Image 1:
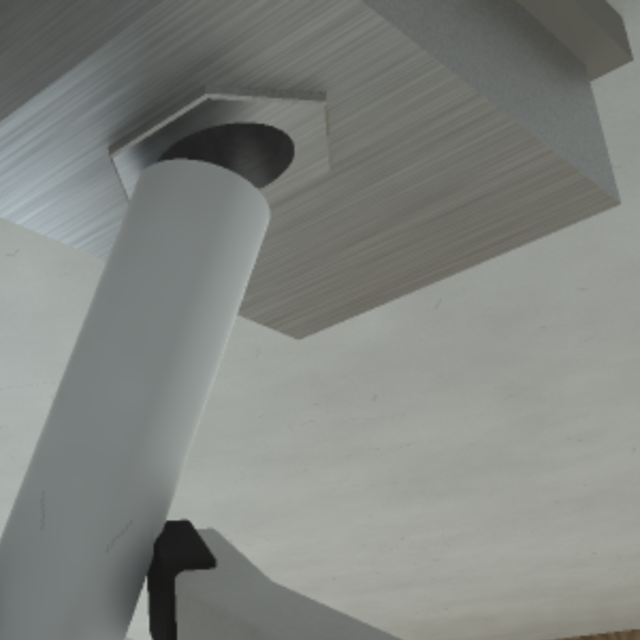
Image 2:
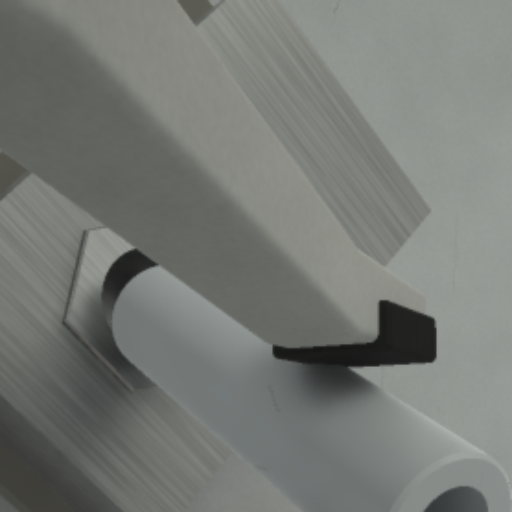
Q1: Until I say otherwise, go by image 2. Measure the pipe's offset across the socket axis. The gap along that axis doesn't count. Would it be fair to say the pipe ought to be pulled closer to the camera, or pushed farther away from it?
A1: pushed
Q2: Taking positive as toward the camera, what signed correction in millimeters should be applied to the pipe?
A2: -2.1 mm
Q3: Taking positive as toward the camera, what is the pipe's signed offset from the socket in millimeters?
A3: +2.1 mm
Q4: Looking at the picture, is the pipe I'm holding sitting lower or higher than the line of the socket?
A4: lower
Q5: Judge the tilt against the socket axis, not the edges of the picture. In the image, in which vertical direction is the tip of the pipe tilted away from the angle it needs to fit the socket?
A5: Up
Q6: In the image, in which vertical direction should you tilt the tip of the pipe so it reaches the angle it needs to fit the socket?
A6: Down
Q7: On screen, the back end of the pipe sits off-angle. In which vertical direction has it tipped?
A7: Down
